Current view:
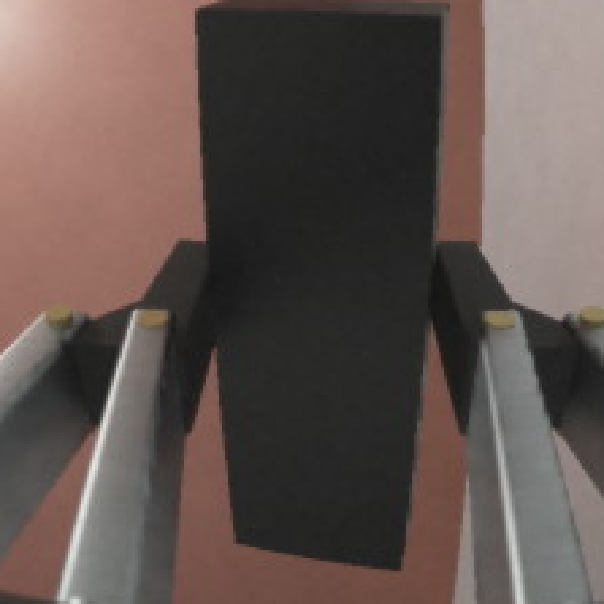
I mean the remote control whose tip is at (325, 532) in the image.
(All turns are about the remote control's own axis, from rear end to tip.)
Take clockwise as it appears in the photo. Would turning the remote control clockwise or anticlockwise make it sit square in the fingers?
anticlockwise

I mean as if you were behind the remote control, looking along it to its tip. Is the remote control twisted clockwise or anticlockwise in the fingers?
clockwise

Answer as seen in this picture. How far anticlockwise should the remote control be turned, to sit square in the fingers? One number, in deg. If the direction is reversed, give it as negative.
12
